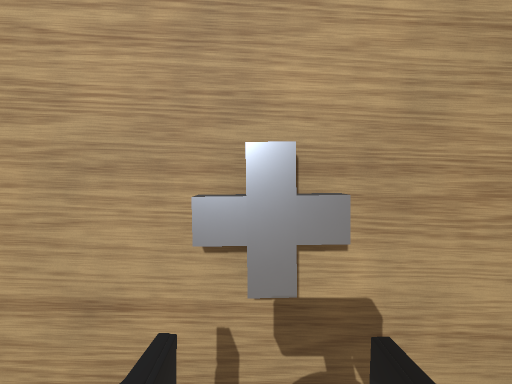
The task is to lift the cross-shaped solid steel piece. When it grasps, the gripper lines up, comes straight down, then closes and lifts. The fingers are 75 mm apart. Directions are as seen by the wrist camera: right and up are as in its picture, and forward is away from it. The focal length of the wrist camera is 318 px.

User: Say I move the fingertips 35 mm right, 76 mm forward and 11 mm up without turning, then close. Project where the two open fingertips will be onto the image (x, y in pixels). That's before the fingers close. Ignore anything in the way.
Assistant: (263, 278) and (382, 280)

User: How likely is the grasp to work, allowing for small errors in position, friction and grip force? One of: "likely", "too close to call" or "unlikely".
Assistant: unlikely

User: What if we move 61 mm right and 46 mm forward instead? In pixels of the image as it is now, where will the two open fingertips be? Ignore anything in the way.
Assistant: (314, 314) and (454, 316)

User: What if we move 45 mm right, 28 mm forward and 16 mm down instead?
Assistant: (286, 362) and (442, 364)
